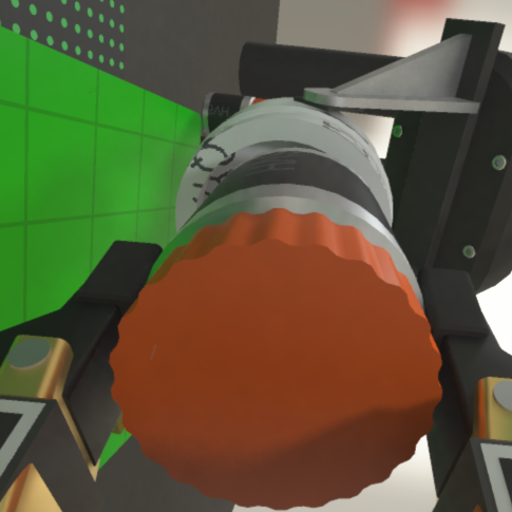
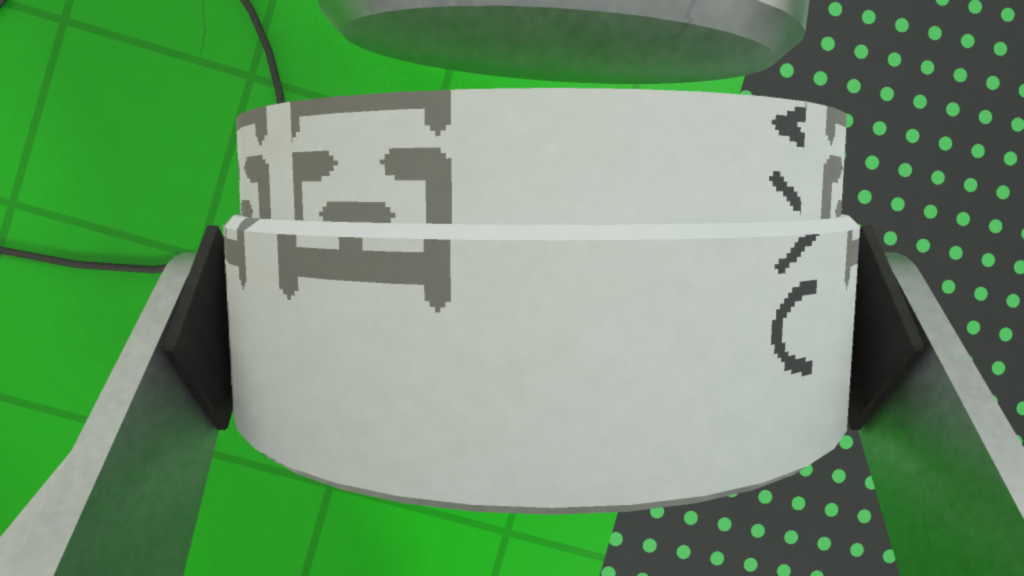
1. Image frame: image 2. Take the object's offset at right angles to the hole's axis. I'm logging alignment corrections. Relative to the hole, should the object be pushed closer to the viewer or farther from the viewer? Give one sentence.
It should be pushed farther from the viewer.
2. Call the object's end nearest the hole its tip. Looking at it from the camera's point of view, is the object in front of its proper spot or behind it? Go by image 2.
front
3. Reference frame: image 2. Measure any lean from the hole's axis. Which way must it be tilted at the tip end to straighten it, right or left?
right
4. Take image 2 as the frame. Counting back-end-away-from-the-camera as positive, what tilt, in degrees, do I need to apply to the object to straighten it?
2 degrees
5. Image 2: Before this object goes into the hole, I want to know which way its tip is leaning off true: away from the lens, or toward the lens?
Away from the lens
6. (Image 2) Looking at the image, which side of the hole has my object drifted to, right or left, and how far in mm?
Right, 1.8 mm
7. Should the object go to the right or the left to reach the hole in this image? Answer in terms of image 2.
The left
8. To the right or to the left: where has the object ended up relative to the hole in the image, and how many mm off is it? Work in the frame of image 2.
To the right, 1.8 mm
